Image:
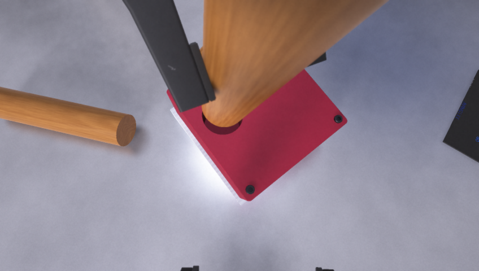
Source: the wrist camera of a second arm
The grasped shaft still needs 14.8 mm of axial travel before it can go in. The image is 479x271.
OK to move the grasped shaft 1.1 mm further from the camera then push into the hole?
Not yet. That move goes the wrong way. Swing the grasped shaft's tail end 4.5° to the left and 8.1° further from the camera, pivoting on its tip. Shift the grasped shaft 1.1 mm nearer to the camera. Then push it straight in.
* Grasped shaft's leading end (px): (224, 104)
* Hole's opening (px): (222, 114)
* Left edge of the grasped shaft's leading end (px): (201, 102)
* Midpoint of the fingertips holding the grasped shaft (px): (246, 82)
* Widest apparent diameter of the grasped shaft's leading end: 45 px
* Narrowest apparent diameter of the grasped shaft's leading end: 43 px
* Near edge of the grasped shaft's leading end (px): (221, 126)
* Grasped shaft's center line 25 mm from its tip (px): (229, 94)
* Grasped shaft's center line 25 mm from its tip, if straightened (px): (225, 86)
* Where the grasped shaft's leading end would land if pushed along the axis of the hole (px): (223, 113)
